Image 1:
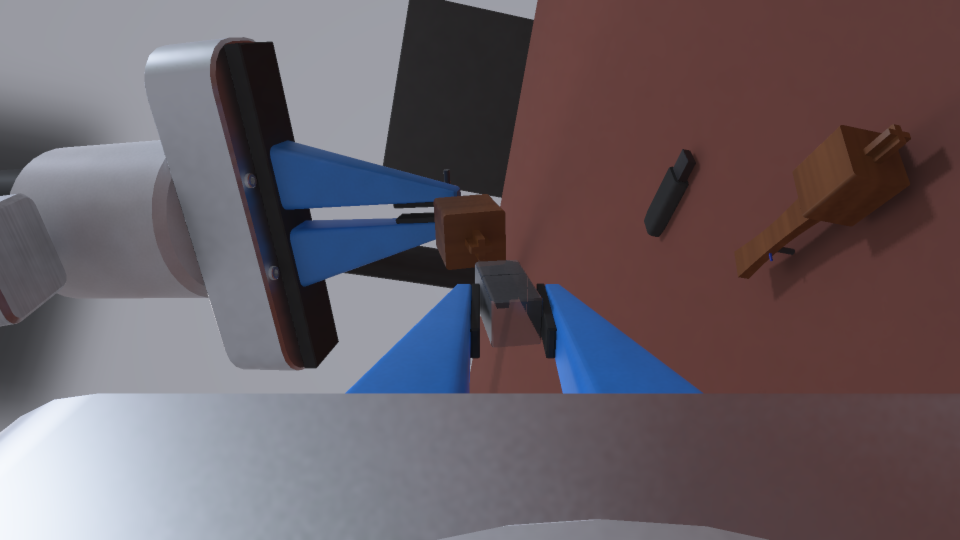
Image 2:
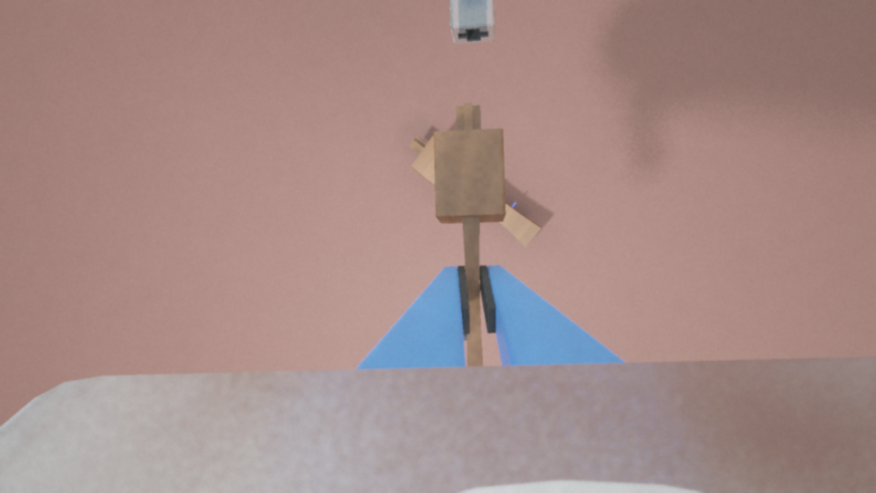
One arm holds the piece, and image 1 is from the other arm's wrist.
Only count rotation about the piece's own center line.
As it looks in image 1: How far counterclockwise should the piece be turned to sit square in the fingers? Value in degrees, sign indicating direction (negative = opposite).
4
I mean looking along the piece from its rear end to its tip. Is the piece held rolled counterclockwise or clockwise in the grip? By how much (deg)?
Counterclockwise, 4°
